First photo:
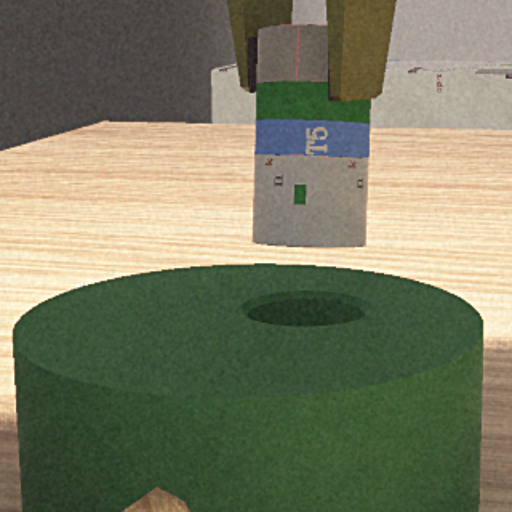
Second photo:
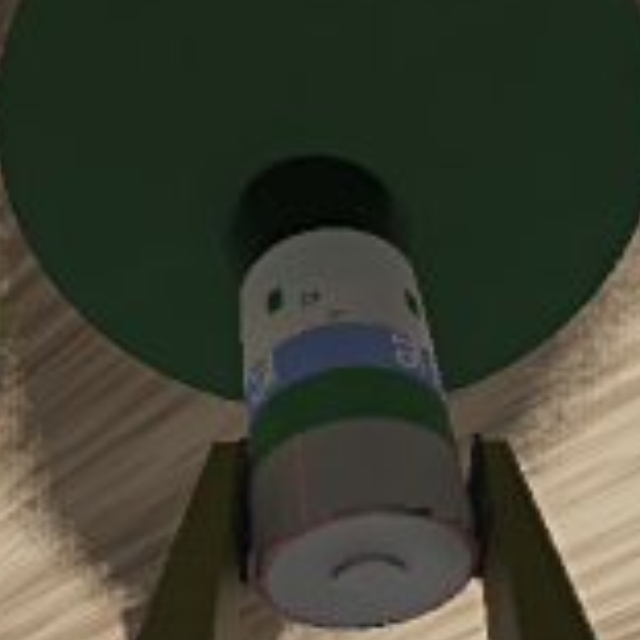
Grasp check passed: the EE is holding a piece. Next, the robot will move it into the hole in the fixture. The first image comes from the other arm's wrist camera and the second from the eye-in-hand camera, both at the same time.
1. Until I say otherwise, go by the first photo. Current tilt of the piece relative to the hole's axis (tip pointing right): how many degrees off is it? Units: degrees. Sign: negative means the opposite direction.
-2

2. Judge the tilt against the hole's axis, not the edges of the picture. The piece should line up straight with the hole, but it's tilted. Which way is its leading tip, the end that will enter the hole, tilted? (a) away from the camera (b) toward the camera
b

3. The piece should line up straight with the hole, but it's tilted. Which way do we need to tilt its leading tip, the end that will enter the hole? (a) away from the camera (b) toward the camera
a

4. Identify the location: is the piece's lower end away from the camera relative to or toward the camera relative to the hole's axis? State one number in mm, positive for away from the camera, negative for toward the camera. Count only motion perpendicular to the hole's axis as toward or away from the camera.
+4.5

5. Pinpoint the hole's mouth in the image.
[305, 307]

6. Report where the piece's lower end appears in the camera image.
[309, 244]

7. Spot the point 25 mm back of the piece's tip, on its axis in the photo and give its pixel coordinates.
[311, 157]

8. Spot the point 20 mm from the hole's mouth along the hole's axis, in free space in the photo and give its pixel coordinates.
[305, 239]

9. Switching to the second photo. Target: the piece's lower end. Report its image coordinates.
[329, 298]

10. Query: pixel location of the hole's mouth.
[315, 236]

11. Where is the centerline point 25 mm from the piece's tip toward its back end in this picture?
[343, 394]

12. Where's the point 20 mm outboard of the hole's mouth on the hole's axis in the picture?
[313, 289]

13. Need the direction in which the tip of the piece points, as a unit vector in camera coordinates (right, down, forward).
[-0.10, -0.79, 0.60]

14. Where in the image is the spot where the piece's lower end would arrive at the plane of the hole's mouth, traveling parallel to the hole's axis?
[329, 252]

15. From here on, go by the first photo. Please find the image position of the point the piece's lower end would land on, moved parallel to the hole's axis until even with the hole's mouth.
[309, 303]
